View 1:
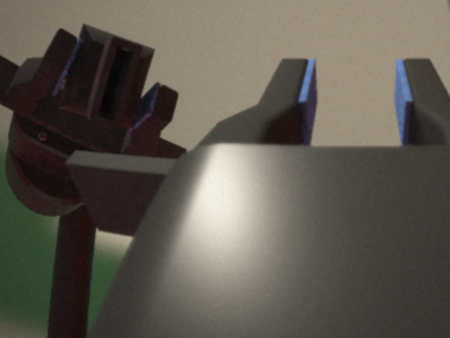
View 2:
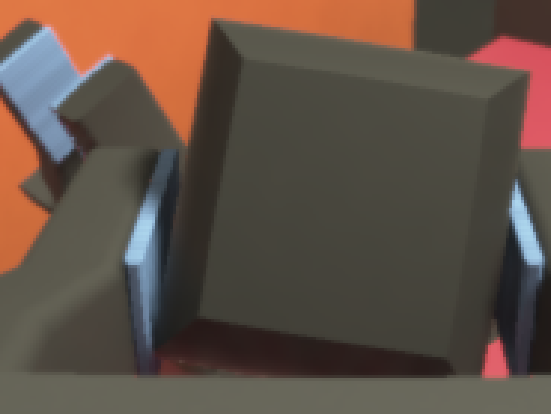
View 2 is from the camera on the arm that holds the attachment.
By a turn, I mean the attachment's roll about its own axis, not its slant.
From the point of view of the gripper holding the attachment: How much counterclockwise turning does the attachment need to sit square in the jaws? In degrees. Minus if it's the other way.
+10
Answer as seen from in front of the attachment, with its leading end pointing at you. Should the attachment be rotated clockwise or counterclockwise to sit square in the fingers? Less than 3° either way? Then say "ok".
Clockwise
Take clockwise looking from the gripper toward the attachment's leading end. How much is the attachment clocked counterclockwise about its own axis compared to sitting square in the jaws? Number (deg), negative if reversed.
-10
